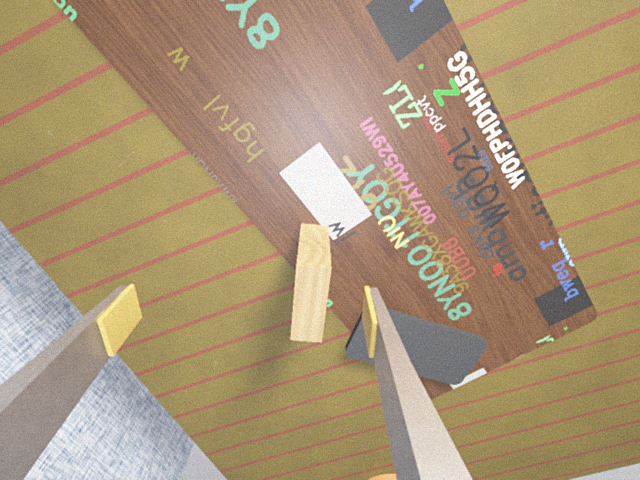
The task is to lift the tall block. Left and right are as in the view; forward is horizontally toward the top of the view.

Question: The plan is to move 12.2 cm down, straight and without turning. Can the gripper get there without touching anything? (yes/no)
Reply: yes

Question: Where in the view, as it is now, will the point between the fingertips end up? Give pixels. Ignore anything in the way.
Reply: [279, 209]
